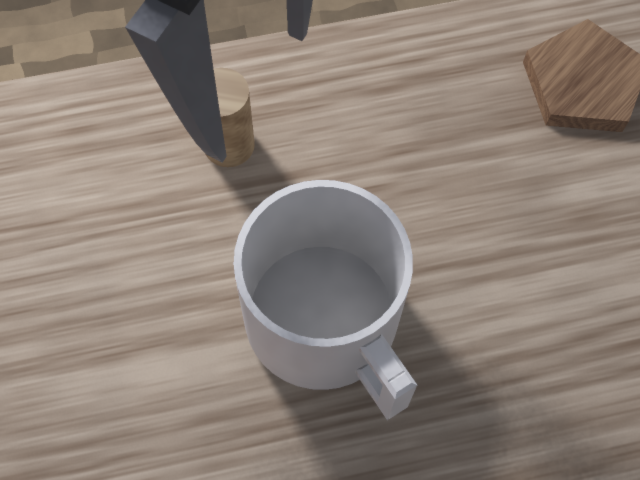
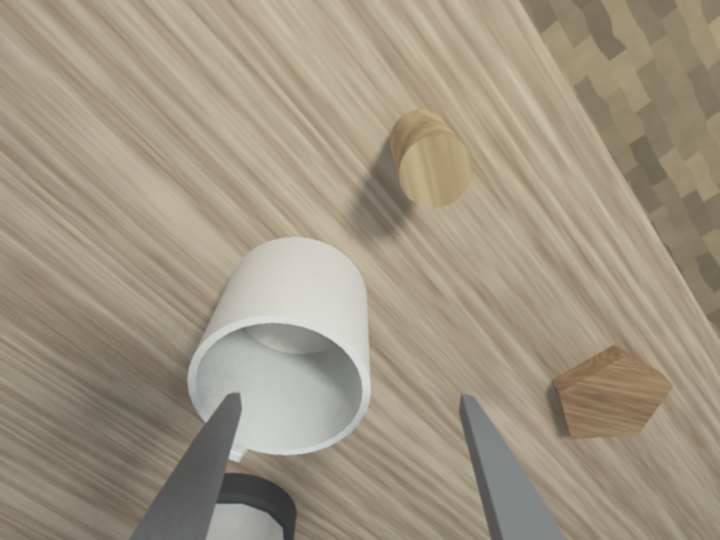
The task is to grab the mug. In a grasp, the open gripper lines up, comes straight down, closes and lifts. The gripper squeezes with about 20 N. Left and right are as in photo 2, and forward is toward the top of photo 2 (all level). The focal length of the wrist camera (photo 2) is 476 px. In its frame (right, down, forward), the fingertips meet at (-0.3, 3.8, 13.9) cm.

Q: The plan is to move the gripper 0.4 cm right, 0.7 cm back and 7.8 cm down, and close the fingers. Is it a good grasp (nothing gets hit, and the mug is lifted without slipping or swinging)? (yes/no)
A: no

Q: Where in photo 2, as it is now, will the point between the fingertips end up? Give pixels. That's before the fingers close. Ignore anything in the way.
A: (361, 287)
